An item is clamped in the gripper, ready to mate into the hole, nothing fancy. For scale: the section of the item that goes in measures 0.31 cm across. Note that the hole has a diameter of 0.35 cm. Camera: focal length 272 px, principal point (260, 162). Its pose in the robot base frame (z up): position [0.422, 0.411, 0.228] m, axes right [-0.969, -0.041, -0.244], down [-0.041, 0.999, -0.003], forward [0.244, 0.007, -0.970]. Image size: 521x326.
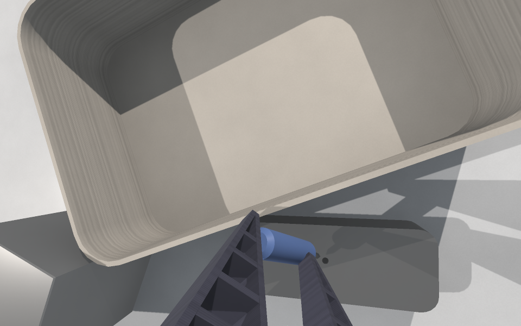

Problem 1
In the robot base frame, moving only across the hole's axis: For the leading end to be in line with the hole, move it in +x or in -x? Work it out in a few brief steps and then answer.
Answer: Move right ≈ 3.0 mm, along [-1.00, 0.02, 0.00]
Move away from the camera ≈ 3.0 mm, along [0.02, 1.00, 0.00]
x: 3.0 × -1.0 + 3.0 × 0.02 = -2.9 mm
=> -x
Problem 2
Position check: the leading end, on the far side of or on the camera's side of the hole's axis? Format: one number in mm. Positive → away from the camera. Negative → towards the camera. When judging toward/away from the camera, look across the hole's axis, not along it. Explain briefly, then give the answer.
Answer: Leading end at (320, 256), hole at (325, 260)
Gap along the axis ≈ 3.4 mm
Pushed straight in, it lands at (320, 254)
Its miss has a component of 5.4 px towards the camera
Scale that way ≈ 1.78 px/mm
Offset = 5.4 / 1.78 = 3.0 mm
=> -3.0
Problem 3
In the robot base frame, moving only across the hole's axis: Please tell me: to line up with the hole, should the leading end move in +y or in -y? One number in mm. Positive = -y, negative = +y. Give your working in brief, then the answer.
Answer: Move right ≈ 3.0 mm, along [-1.00, 0.02, 0.00]
Move away from the camera ≈ 3.0 mm, along [0.02, 1.00, 0.00]
y: 3.0 × 0.02 + 3.0 × 1.0 = 3.1 mm
=> -3.1
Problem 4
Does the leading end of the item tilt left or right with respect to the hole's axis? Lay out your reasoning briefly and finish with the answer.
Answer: Leading end at (320, 256)
50 mm back along its center line: (273, 246)
If it were straight, that would be at (315, 301)
The difference has a component of 47.2 px left
At about 2.6 px/mm, that's 47.2 / 2.6 = 18.2 mm
Its back end leans asin(18.2 / 50) = 21° that way, so its leading end points right
=> right
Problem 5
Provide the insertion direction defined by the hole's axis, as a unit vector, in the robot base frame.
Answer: [0.00, 0.00, -1.00]
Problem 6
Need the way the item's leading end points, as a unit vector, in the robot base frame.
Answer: [-0.36, 0.33, -0.87]
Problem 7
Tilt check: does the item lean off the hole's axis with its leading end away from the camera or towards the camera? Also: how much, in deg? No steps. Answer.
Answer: away, 20 degrees
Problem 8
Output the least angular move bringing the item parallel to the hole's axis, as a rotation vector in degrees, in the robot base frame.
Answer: [-20, -21, 0]
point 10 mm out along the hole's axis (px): (325, 267)
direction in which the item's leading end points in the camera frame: [0.54, 0.35, 0.76]
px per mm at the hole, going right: 1.9
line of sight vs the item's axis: 22 degrees
